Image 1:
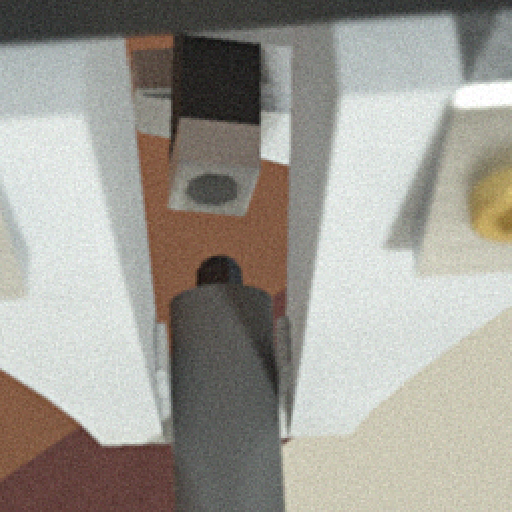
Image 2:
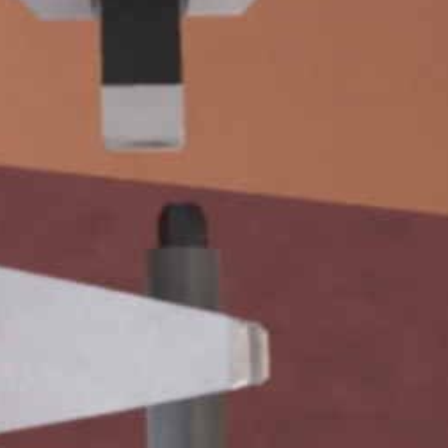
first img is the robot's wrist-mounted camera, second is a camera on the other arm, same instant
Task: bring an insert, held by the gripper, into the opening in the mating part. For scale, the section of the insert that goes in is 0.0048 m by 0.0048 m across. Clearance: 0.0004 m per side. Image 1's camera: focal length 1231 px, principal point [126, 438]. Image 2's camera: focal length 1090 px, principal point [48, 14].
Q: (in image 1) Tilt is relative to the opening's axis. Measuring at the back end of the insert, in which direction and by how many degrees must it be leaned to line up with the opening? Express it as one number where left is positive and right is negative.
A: +3°
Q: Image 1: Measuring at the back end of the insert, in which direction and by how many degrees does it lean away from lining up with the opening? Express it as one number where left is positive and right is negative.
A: -3°
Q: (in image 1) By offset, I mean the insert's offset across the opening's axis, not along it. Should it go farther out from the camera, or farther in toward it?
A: Farther in toward the camera, 4.0 mm.
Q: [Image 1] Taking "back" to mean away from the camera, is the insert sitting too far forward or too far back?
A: too far back
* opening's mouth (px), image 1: [212, 191]
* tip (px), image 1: [218, 264]
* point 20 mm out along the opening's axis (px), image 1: [210, 359]
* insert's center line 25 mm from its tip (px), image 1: [228, 481]
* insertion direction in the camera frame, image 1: [0.04, -0.91, 0.41]
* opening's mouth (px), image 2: [143, 145]
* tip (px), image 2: [181, 204]
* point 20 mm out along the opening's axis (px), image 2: [148, 339]
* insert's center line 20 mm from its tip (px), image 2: [185, 408]
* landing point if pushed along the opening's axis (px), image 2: [179, 143]
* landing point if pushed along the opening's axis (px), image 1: [219, 213]
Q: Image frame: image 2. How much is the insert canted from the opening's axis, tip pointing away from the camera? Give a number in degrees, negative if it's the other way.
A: 3
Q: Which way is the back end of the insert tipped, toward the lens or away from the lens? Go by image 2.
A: Toward the lens
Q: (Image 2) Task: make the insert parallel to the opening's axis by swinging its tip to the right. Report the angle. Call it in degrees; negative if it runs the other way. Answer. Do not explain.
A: -1
